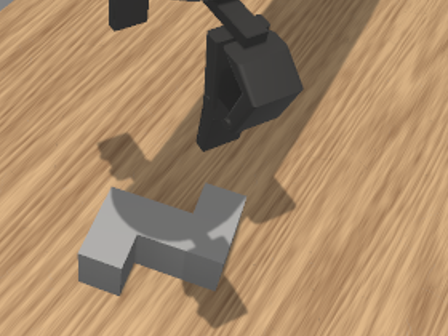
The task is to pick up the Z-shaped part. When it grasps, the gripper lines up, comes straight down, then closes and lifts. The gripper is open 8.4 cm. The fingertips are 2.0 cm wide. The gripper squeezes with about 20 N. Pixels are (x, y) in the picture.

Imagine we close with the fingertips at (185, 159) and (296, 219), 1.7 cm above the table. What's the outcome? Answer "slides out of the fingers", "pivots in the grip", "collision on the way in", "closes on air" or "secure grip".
closes on air
